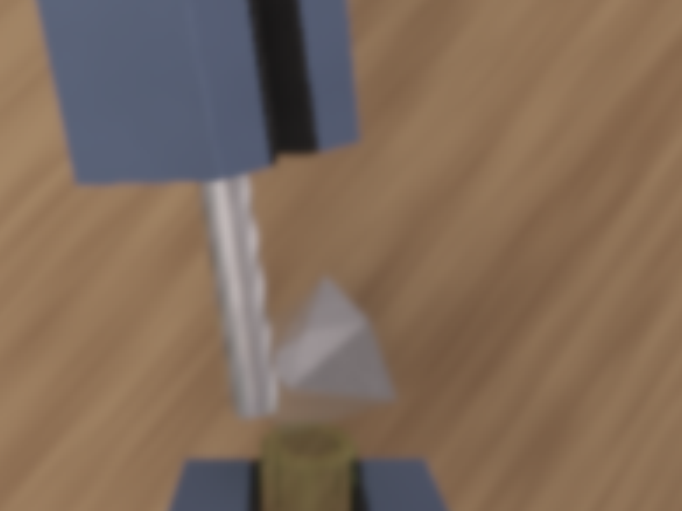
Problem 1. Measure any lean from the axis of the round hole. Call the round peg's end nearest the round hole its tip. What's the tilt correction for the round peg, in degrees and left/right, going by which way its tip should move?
9° left
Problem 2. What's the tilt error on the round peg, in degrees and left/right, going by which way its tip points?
9° right
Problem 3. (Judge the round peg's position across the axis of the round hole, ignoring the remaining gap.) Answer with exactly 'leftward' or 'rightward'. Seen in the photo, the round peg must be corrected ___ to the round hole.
rightward
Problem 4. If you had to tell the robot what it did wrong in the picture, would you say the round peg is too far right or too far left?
I'd say it's too far left.
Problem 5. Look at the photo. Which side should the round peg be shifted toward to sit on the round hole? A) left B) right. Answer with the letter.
B
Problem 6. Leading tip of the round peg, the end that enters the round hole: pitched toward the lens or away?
Toward the lens
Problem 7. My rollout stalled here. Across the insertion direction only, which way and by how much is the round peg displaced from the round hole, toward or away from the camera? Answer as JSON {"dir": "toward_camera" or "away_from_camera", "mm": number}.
{"dir": "away_from_camera", "mm": 3.8}
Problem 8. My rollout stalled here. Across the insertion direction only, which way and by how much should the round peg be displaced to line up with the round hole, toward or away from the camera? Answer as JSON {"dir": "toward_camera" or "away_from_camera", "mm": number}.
{"dir": "toward_camera", "mm": 3.8}
